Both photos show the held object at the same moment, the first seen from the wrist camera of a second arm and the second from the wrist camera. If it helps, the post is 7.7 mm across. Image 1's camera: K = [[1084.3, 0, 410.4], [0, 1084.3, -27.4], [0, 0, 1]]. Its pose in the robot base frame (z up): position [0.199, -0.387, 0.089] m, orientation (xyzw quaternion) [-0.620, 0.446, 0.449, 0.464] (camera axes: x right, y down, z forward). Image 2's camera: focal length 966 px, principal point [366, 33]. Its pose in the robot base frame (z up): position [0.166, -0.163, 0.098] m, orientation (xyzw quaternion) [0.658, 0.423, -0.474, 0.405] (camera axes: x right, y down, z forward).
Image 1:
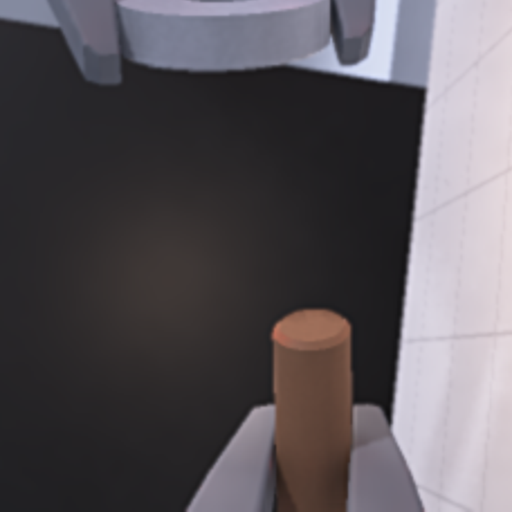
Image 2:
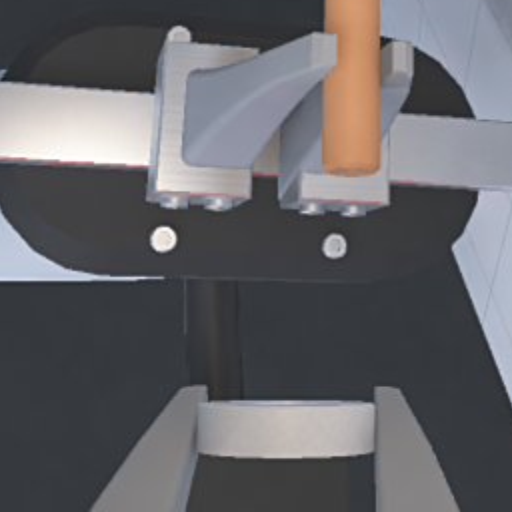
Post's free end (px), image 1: [311, 324]
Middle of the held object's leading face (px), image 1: [225, 44]
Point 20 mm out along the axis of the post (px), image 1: [309, 131]
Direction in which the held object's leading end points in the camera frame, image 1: [0.00, 0.99, 0.17]
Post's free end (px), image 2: [351, 172]
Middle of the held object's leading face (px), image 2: [287, 403]
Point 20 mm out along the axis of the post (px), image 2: [349, 332]
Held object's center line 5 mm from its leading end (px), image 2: [286, 449]
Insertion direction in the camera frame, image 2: [0.00, -0.95, 0.32]
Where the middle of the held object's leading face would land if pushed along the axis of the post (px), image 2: [294, 165]
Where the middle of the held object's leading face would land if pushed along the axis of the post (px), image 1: [233, 312]
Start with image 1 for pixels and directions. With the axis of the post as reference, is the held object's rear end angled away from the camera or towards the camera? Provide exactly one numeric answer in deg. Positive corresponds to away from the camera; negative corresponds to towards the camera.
0
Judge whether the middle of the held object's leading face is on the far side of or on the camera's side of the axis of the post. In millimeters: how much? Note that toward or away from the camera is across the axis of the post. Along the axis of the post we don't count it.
Far side, 3.6 mm
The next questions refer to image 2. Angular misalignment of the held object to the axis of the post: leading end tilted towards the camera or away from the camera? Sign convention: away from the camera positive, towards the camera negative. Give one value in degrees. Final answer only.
0
